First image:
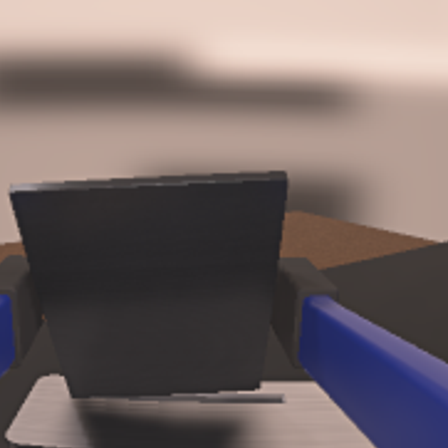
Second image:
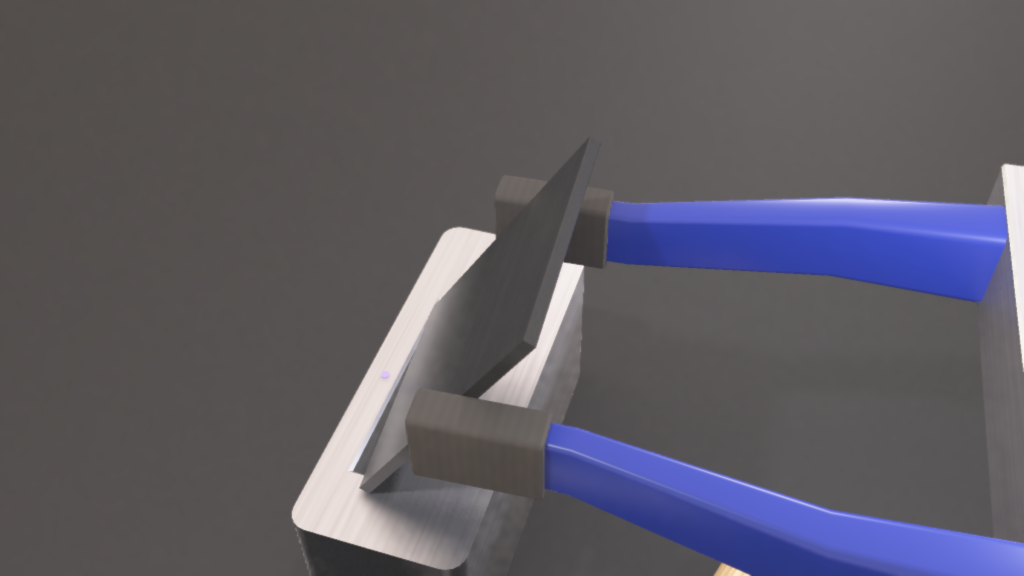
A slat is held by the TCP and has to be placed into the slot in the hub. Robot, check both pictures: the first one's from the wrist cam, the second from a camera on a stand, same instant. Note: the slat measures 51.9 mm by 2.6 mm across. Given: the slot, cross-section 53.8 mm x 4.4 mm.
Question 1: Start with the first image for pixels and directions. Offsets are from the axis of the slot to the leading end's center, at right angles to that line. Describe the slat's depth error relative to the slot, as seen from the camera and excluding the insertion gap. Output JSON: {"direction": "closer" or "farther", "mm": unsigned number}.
{"direction": "closer", "mm": 1}

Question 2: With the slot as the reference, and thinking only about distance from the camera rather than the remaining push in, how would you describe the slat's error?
Closer to the camera than the target

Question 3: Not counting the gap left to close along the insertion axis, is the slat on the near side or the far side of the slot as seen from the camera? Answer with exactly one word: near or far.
near

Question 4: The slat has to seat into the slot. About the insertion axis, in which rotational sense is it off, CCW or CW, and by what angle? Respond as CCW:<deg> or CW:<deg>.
CCW:4

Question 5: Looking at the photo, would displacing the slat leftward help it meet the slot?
No

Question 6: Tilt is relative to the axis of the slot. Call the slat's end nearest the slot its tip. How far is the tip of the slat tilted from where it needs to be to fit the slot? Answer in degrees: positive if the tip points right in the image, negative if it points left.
+2°

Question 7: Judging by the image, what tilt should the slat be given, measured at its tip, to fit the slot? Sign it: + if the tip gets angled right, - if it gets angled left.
-2°

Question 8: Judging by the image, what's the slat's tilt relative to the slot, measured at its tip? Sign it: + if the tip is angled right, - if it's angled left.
2°

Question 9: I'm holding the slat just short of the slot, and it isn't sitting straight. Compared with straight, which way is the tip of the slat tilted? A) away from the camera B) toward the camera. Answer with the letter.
A
